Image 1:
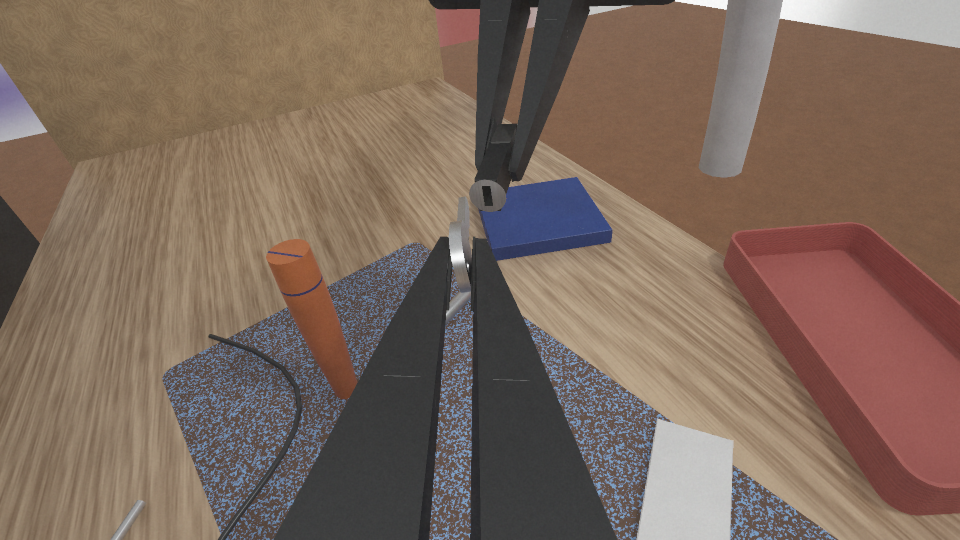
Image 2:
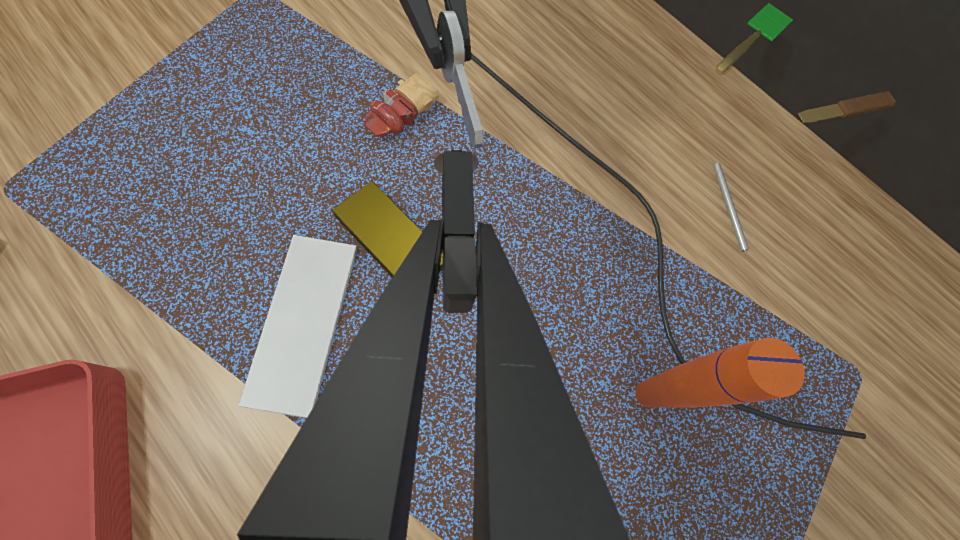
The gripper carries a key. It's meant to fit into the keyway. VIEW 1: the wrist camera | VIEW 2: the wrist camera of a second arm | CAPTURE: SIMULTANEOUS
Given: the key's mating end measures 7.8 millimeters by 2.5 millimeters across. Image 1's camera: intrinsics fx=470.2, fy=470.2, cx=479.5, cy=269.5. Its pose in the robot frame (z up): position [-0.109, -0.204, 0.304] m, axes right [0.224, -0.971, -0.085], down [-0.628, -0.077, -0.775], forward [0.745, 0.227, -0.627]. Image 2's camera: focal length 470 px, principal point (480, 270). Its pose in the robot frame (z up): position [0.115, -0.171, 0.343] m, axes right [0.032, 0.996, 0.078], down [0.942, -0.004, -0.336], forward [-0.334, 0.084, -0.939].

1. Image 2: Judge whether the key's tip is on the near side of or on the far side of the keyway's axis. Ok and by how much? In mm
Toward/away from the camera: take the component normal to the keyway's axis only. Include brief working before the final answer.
Image 2: leading end at (478, 145), keyway at (456, 163)
Image 1: leading end at (464, 203), keyway at (487, 196)
Let g be the gap along the axis, d the offset away from image 2's camera, and s the offset to the right in image 2
s ≈ 7.0 mm
In image 2 it looks 5.4 mm out along the axis: 0.82 g - 0.58 d + 0.02 s = 5.4
In image 1 it looks 5.3 mm out along the axis: 0.58 g + 0.77 d + 0.25 s = 5.3
Solving: g = 6.3 mm, d = -0.1 mm
Answer: near side, 0.1 mm
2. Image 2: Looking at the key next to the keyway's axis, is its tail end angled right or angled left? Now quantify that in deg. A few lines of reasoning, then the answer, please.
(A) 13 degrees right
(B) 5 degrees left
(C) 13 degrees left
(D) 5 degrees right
Leading end at (478, 145)
30 mm back along its center line: (454, 63)
If it were straight, that would be at (475, 72)
The difference has a component of 20.8 px left
At about 3.03 px/mm, that's 20.8 / 3.03 = 6.9 mm
Its tail end leans asin(6.9 / 30) = 13° that way, so its leading end points right
Answer: C
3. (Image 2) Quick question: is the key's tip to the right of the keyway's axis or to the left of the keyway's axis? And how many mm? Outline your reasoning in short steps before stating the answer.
Leading end at (478, 145), keyway at (456, 163)
Gap along the axis ≈ 6.3 mm
Pushed straight in, it lands at (479, 162)
Its miss has a component of 22.9 px right
Scale that way ≈ 3.26 px/mm
Offset = 22.9 / 3.26 = 7.0 mm
Answer: right, 7.0 mm
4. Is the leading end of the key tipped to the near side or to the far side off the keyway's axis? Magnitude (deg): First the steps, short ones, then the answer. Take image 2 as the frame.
Leading end at (478, 145)
30 mm back along its center line: (454, 63)
If it were straight, that would be at (475, 72)
The difference has a component of 11.7 px to the near side
At about 2.35 px/mm, that's 11.7 / 2.35 = 5.0 mm
Its tail end leans asin(5.0 / 30) = 10° that way, so its leading end points to the far side
Answer: far side, 10 degrees
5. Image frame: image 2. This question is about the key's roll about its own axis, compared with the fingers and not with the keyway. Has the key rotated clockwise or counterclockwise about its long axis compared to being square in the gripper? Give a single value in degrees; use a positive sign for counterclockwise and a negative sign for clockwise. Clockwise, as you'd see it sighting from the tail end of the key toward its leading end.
+14
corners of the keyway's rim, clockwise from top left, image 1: (481, 186), (490, 186), (493, 205), (484, 205)
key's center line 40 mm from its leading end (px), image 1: (461, 263)
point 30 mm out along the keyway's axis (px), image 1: (467, 248)
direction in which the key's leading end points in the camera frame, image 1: [-0.01, -0.55, 0.84]
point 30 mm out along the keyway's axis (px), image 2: (454, 87)
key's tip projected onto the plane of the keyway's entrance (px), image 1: (468, 193)
